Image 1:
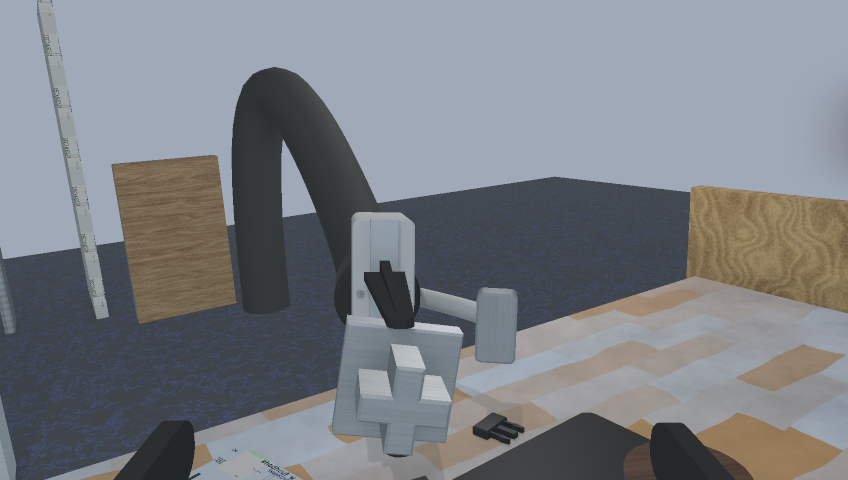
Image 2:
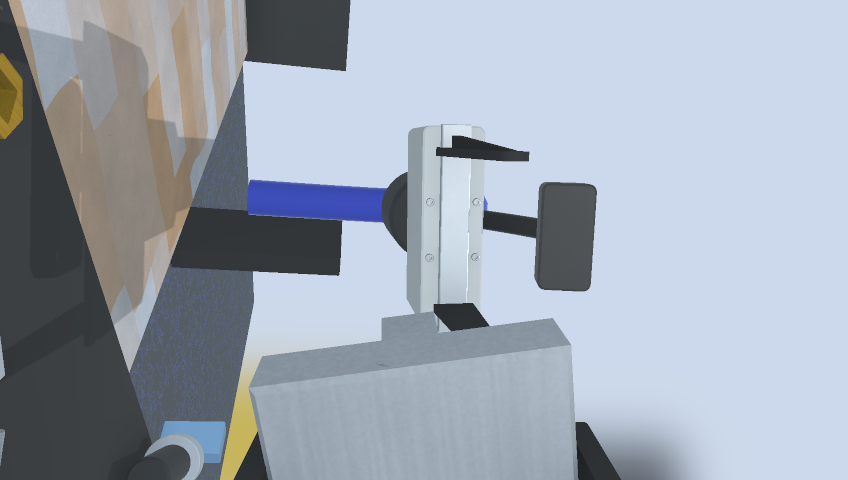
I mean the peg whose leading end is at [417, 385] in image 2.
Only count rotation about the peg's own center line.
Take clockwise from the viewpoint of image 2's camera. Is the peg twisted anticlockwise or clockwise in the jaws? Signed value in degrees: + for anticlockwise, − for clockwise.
8
